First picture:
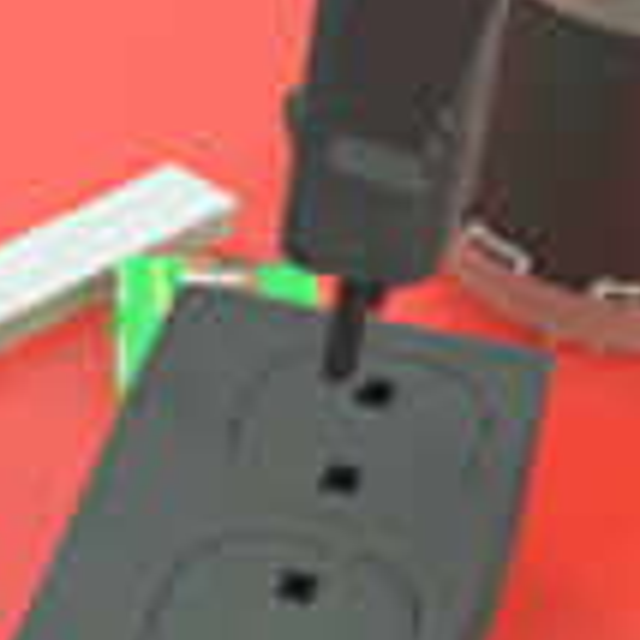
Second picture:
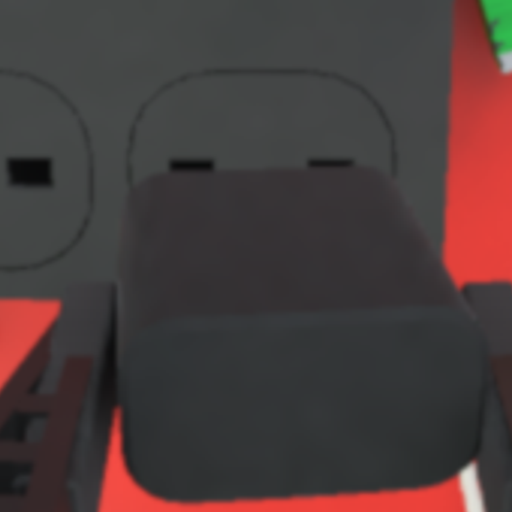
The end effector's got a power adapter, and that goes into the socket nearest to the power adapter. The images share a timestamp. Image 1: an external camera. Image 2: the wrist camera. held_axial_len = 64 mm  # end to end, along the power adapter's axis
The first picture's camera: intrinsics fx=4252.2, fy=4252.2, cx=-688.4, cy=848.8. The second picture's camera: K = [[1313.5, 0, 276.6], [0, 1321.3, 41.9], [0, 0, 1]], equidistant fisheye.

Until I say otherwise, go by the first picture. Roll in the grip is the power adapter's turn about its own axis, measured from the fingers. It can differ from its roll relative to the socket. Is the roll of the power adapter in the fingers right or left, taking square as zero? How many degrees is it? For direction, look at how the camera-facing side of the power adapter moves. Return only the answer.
0°
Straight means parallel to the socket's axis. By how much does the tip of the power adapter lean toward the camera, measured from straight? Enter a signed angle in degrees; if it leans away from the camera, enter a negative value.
6°
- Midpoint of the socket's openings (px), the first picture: (358, 433)
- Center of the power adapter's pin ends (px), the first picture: (355, 338)
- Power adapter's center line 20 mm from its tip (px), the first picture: (377, 210)
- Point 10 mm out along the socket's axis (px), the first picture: (368, 376)
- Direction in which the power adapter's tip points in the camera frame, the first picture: [0.00, 0.81, 0.59]
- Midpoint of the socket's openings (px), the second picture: (261, 174)
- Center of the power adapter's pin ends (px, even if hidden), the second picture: (252, 198)
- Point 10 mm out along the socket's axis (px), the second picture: (261, 196)
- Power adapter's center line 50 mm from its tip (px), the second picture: (291, 352)
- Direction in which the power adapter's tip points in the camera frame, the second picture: [-0.11, -0.23, 0.97]
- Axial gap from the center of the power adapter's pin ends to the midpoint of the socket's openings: 16.8 mm
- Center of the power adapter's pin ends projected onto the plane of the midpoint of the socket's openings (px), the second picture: (254, 160)
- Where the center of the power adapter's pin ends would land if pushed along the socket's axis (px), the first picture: (340, 435)
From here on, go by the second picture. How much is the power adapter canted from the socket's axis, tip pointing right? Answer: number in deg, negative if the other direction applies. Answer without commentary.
-6
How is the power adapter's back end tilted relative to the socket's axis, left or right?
Right
